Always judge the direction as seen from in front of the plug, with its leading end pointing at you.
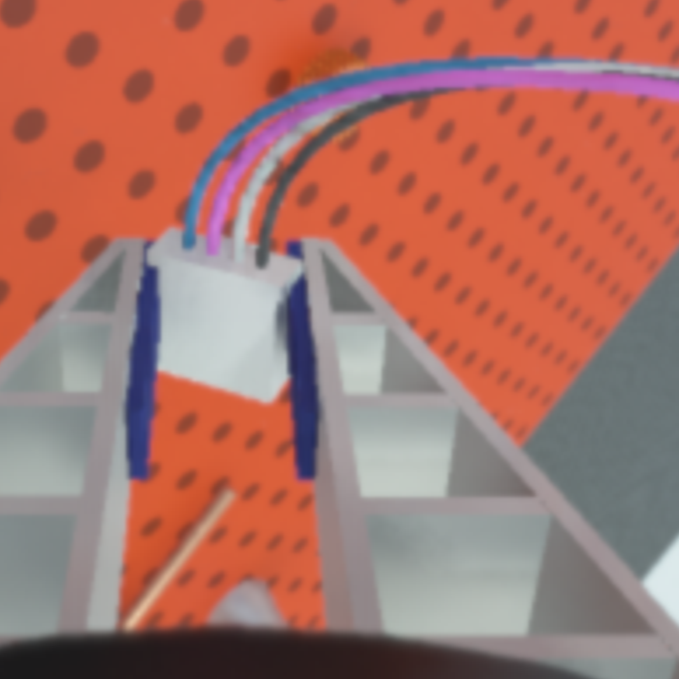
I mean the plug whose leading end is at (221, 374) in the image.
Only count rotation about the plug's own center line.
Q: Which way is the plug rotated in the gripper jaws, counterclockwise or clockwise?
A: counterclockwise
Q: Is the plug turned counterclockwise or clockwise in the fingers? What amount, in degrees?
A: 25 degrees counterclockwise
